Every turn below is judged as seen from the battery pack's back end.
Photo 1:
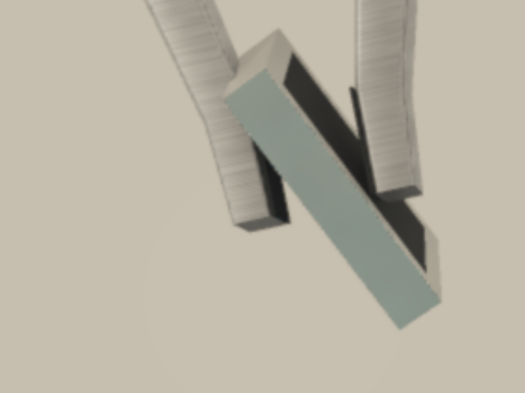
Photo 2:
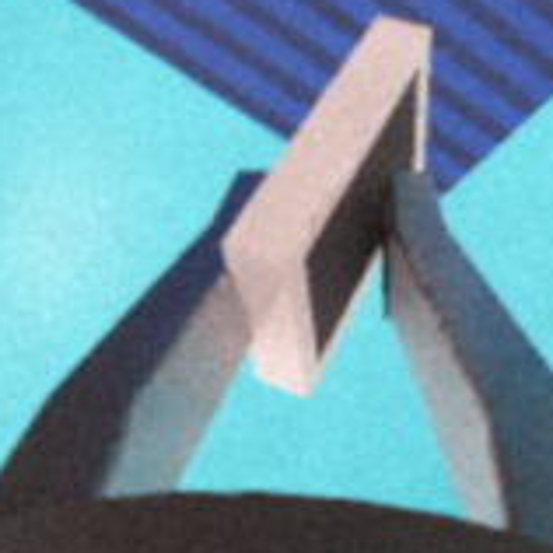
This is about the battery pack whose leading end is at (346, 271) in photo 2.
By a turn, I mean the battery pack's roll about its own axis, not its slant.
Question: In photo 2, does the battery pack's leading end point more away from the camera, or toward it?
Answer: Away

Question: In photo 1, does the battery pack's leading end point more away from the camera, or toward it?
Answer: Toward

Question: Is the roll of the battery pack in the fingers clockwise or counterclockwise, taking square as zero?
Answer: Clockwise
